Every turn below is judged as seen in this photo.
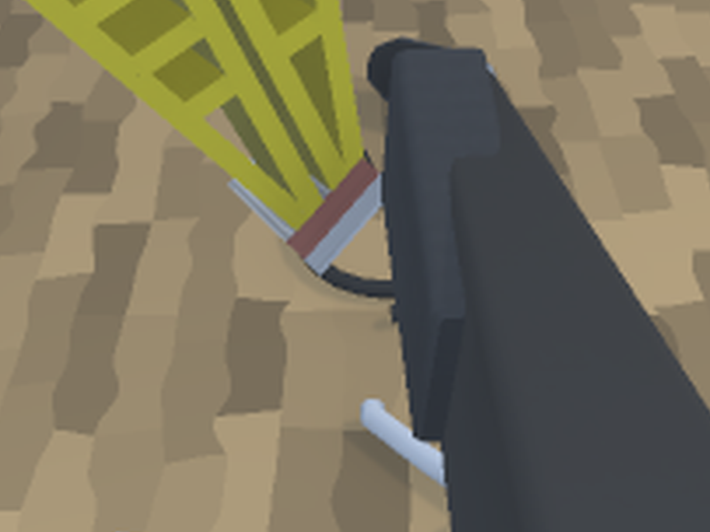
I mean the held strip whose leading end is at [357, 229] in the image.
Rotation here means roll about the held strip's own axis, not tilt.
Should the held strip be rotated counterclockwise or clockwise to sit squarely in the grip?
Clockwise
